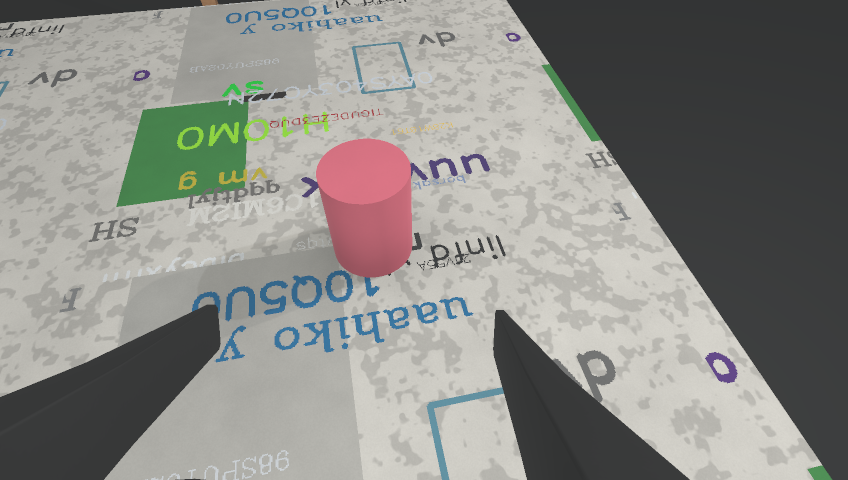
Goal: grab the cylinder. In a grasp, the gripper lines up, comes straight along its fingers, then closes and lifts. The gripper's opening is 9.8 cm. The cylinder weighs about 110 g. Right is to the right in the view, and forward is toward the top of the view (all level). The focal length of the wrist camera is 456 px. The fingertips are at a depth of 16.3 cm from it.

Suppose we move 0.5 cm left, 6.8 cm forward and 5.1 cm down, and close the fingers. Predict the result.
The fingers miss it, and close on air.
